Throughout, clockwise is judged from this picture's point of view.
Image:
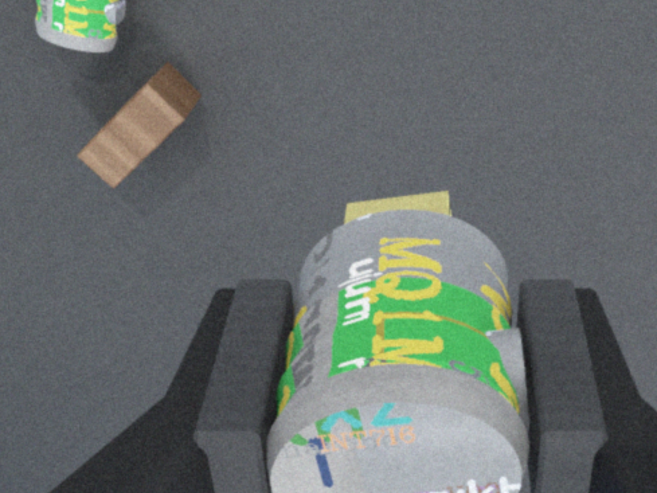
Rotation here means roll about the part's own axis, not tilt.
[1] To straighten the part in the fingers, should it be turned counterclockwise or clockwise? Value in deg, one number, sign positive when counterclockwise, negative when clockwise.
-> -8
